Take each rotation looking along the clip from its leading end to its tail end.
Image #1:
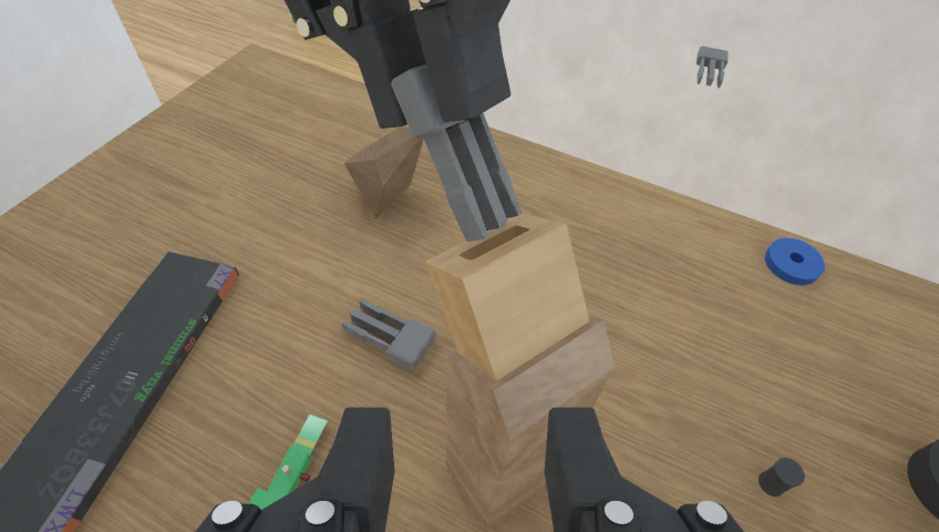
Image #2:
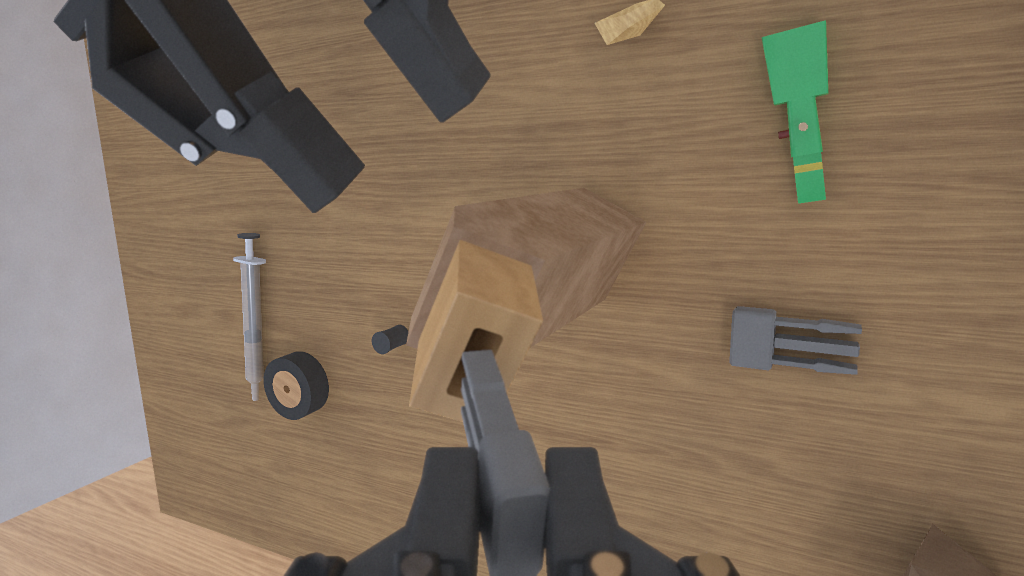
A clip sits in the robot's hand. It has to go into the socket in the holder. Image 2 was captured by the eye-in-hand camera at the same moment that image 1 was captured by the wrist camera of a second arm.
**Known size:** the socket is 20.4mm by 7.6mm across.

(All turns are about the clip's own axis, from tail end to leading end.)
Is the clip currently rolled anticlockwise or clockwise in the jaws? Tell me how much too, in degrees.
Anticlockwise, 3°

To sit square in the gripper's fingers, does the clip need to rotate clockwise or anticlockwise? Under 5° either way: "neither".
neither
